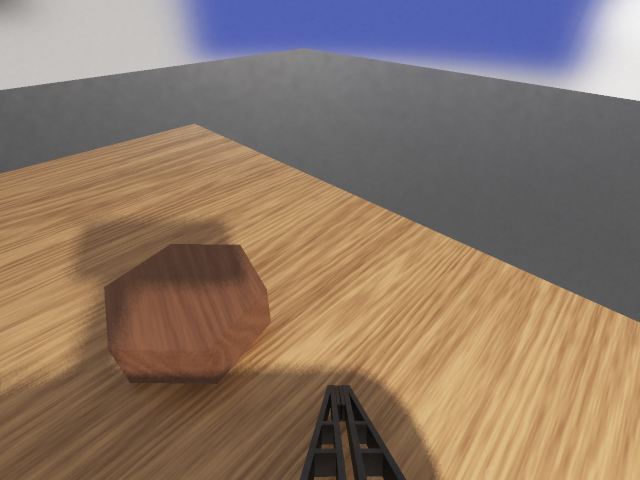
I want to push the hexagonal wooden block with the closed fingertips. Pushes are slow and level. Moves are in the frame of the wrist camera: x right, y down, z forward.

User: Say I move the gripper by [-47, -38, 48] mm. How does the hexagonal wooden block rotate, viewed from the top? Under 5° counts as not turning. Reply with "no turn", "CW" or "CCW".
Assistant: CCW
